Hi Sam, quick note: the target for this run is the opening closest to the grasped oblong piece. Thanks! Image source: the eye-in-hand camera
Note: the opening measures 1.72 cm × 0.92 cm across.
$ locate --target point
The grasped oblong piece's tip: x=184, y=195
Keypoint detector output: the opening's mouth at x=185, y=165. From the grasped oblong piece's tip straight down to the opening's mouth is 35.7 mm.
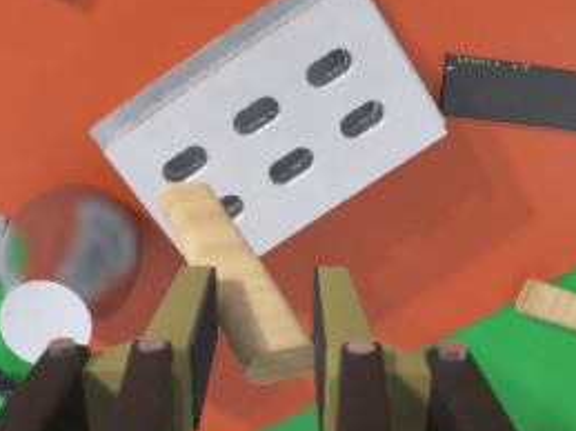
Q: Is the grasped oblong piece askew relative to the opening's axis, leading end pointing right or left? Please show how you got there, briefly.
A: Leading end at x=184, y=195
50 mm back along its center line: x=232, y=278
If it were straight, that would be at x=181, y=255
The difference has a component of 50.5 px right
At about 4.16 px/mm, that's 50.5 / 4.16 = 12.1 mm
Its tail end leans asin(12.1 / 50) = 14° that way, so its leading end points left
=> Left
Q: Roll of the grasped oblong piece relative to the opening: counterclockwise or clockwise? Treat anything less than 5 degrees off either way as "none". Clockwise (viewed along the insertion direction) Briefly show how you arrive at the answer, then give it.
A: Across its leading end, its midline runs from x=156, y=198 to x=210, y=191
Matched to the opening, that would run from x=162, y=212 to x=206, y=178
So it's rolled about 34° clockwise
=> Clockwise
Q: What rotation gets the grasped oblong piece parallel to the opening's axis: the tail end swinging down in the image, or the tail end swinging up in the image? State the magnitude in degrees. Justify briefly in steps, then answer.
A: Leading end at x=184, y=195
50 mm back along its center line: x=232, y=278
If it were straight, that would be at x=181, y=255
The difference has a component of 28.0 px down in the image
At about 3.85 px/mm, that's 28.0 / 3.85 = 7.3 mm
Its tail end leans asin(7.3 / 50) = 8° that way, so its leading end points up in the image
=> Up, 8 degrees
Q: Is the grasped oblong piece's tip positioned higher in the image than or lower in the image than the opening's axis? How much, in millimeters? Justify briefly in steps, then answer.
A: Leading end at x=184, y=195, opening at x=185, y=165
Gap along the axis ≈ 35.7 mm
Pushed straight in, it lands at x=185, y=165
Its miss has a component of 0.2 px up in the image
Scale that way ≈ 2.8 px/mm
Offset = 0.2 / 2.8 = 0.1 mm
=> Higher, 0.1 mm
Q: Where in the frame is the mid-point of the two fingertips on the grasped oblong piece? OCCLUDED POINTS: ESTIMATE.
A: x=264, y=302
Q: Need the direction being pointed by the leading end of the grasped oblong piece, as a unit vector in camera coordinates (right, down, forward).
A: [-0.34, -0.52, 0.78]
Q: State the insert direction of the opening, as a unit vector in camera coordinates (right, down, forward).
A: [-0.10, -0.42, 0.90]
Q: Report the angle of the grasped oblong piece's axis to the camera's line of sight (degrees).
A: 28 degrees
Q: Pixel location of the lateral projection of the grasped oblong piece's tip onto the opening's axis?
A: x=184, y=195
